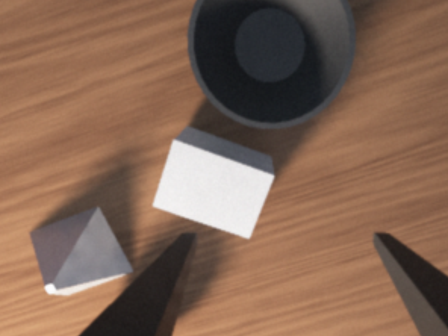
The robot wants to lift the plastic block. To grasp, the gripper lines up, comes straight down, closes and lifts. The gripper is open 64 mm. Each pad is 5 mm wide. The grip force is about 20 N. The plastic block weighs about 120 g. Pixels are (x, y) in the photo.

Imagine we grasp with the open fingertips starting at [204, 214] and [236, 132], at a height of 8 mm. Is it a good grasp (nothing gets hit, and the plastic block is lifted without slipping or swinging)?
Yes.
